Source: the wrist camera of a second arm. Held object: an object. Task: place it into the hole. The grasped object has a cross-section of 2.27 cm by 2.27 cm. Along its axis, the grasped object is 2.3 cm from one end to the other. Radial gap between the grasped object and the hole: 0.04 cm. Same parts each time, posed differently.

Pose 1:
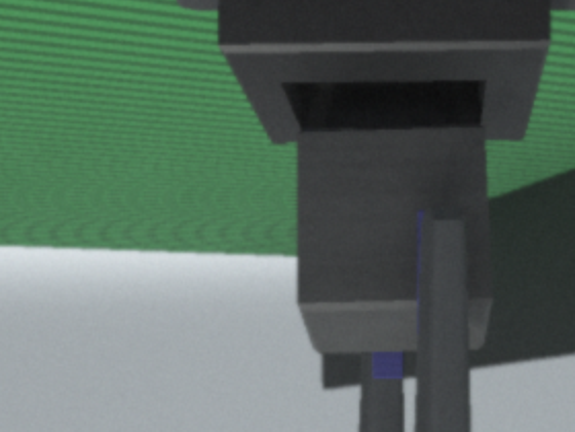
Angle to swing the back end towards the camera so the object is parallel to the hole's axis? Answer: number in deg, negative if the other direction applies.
-9

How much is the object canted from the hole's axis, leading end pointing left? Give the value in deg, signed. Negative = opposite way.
+1

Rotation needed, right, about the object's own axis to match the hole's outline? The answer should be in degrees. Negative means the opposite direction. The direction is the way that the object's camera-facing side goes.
-1

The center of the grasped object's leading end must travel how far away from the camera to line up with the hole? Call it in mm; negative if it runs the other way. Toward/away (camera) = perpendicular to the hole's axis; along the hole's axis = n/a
-8.9

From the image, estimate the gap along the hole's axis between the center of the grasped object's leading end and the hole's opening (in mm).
4.2 mm

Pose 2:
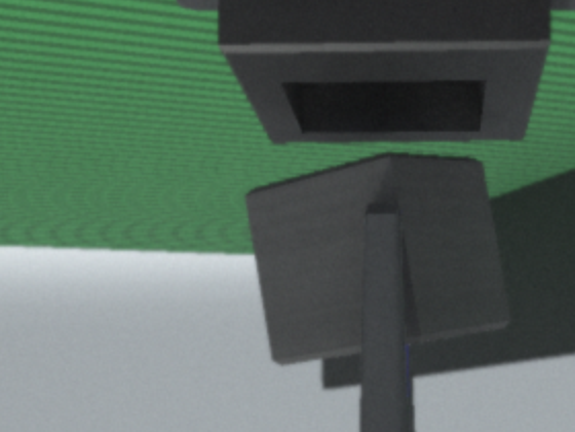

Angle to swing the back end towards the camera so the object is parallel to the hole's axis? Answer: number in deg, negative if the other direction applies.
+4

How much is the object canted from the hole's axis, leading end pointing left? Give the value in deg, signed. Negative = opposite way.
+10

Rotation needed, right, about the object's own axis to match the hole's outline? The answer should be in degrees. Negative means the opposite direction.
+32

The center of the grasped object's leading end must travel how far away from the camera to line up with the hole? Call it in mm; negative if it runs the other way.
-10.9

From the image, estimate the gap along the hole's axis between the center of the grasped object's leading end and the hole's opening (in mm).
5.5 mm

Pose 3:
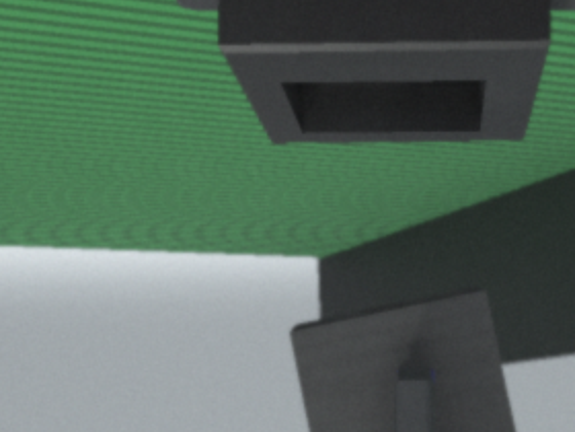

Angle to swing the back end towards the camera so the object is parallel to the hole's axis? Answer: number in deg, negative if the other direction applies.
+1

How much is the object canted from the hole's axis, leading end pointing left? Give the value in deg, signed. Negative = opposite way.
+12

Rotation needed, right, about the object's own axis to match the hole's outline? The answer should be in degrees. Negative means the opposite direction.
+1

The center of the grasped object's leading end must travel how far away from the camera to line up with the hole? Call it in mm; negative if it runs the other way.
-1.9

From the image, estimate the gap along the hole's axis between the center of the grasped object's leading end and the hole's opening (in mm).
24.8 mm

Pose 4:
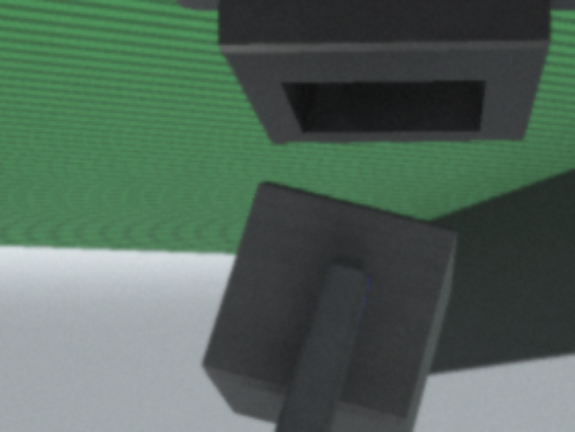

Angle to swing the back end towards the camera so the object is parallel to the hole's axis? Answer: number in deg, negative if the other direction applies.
-9

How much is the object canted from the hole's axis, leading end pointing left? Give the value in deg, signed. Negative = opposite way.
-15

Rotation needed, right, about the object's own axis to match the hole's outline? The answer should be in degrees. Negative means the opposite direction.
0

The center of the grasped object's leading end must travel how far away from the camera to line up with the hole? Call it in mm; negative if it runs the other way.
+2.7

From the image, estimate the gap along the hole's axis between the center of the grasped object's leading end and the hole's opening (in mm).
16.0 mm

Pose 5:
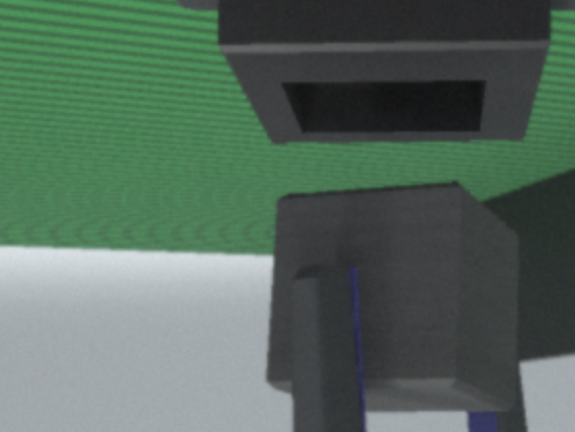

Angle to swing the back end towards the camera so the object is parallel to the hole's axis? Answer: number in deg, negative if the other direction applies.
-5

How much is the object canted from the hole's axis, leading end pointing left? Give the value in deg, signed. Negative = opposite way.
-2

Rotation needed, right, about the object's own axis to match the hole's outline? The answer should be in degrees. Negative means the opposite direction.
+20

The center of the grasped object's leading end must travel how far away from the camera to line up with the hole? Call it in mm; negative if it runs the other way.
-0.1

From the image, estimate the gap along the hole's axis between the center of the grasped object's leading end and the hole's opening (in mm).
12.8 mm

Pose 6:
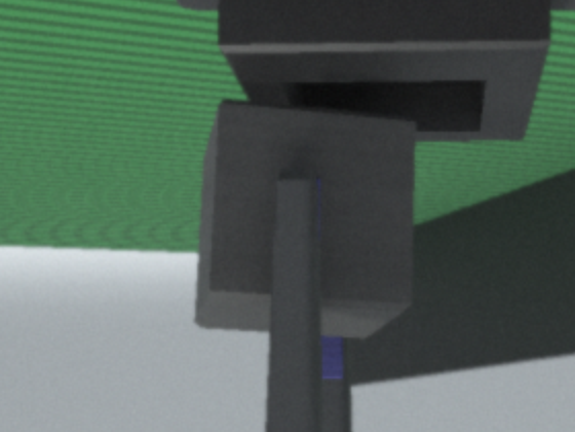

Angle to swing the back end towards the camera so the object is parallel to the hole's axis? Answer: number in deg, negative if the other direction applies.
-4

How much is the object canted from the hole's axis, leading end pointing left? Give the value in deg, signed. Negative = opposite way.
-2

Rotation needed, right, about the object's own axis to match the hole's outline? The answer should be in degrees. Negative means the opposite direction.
-15

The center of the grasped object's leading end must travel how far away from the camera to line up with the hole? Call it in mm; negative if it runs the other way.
-0.5

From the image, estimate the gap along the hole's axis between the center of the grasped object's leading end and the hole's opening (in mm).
3.2 mm

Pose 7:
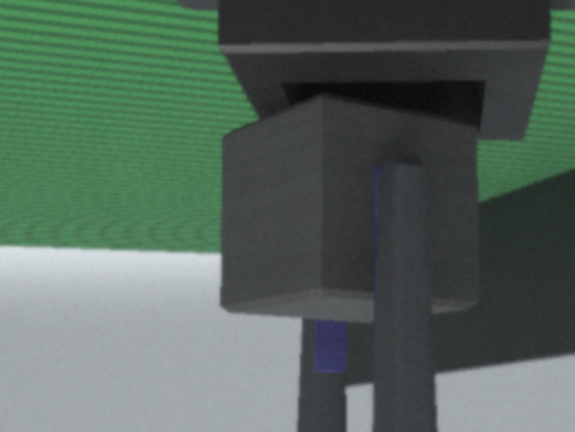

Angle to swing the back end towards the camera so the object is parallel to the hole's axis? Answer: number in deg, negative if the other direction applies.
0

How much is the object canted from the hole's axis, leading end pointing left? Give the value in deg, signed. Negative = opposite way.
0

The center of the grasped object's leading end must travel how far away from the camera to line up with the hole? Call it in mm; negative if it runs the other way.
-2.0

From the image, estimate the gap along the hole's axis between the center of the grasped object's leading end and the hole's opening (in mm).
1.7 mm

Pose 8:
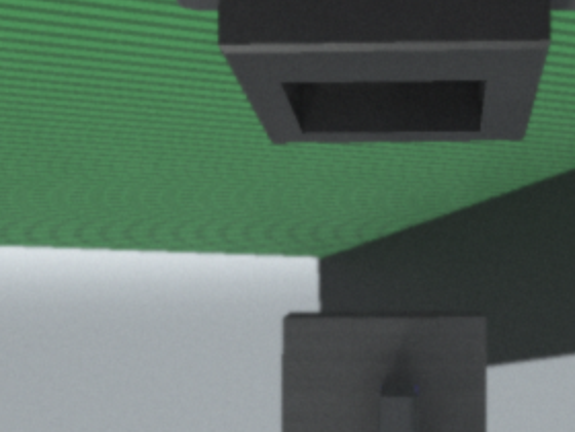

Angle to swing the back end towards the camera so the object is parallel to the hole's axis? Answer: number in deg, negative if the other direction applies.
0

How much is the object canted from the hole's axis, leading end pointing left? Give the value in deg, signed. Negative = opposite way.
0

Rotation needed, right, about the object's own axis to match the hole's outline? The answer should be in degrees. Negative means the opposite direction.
0

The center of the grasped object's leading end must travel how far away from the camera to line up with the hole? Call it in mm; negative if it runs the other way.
0.0

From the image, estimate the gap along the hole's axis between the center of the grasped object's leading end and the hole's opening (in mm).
26.0 mm
